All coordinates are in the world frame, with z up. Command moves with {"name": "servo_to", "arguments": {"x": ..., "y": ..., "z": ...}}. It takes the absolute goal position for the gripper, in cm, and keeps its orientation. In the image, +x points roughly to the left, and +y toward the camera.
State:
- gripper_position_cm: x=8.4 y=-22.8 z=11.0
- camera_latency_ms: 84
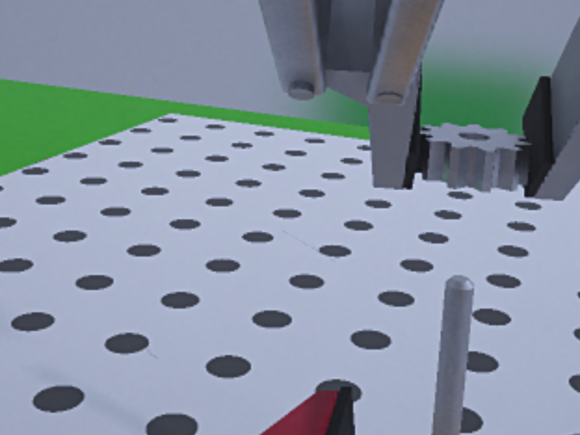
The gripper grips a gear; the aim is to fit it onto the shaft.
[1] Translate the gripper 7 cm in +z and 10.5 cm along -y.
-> {"name": "servo_to", "arguments": {"x": 8.4, "y": -33.3, "z": 18.0}}
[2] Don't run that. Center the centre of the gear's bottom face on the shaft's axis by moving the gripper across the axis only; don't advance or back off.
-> {"name": "servo_to", "arguments": {"x": 8.4, "y": -22.8, "z": 11.0}}
